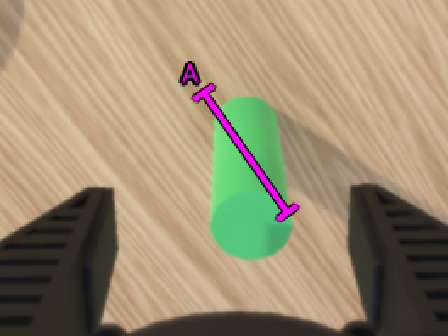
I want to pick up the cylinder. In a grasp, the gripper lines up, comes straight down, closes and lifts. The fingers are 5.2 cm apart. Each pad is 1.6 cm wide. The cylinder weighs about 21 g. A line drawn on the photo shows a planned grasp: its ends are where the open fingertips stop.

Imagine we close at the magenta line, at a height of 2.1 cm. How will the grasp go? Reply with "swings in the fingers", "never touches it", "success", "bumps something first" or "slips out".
success
